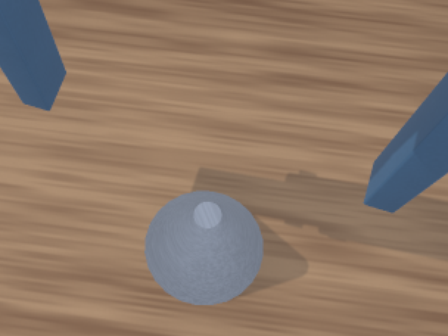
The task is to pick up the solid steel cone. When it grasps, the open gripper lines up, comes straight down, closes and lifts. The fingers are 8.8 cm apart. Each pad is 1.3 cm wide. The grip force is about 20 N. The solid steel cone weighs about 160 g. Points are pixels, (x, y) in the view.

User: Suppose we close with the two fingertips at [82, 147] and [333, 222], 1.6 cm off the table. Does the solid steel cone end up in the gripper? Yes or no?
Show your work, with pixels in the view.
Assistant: Way in: clear.
The fingers overlap it by 0.7 cm from their tips.
They only catch its edge, so the first finger pushes it aside.
Answer: No
